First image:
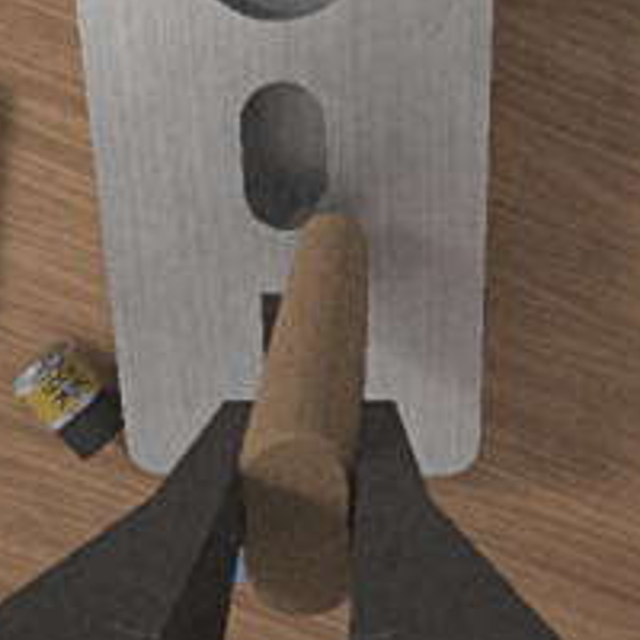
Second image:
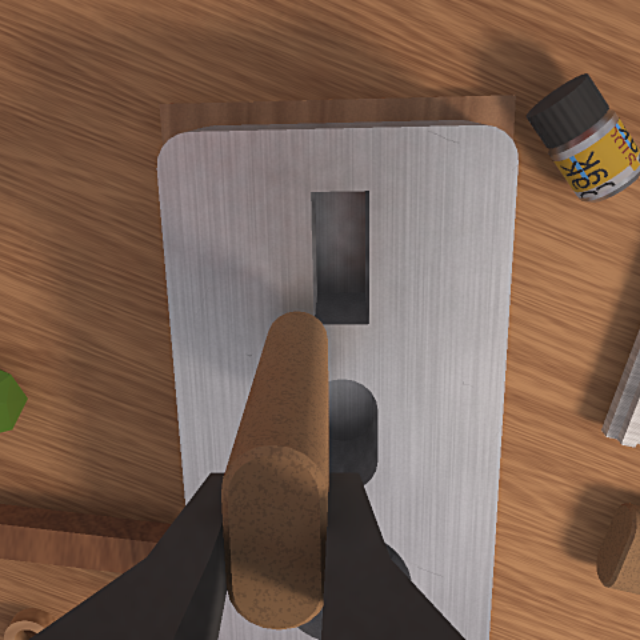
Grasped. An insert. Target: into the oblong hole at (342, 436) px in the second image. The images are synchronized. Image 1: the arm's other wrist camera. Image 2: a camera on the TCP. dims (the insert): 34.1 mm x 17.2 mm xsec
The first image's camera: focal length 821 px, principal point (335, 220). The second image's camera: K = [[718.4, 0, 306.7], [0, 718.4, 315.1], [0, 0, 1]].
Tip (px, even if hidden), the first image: (334, 274)
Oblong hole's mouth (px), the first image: (284, 158)
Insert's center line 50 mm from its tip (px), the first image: (319, 380)
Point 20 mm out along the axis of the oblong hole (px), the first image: (275, 177)
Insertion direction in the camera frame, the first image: [0.04, -0.30, 0.95]
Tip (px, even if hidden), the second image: (298, 367)
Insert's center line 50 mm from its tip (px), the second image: (289, 439)
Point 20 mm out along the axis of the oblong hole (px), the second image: (342, 468)
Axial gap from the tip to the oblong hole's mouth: 11.0 mm
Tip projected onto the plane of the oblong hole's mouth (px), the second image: (300, 354)
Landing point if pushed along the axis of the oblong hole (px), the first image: (336, 259)
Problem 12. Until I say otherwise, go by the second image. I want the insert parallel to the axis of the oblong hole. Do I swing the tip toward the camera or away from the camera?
Toward
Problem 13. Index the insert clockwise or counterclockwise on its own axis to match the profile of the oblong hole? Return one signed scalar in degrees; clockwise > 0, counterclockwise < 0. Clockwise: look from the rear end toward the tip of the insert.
0.0
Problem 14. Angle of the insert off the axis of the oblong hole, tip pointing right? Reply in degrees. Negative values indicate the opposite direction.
-0.6
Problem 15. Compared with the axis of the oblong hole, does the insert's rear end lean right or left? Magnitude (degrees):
Right, 0.6°
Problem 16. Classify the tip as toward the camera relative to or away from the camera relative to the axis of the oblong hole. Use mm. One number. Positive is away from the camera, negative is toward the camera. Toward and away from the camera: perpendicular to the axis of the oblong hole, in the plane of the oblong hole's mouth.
-26.5
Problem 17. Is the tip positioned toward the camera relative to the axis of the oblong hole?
Yes
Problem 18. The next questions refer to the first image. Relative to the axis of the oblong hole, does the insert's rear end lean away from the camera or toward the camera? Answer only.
Away
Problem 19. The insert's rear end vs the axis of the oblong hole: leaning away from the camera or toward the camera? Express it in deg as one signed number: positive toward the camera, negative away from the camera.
-3.3
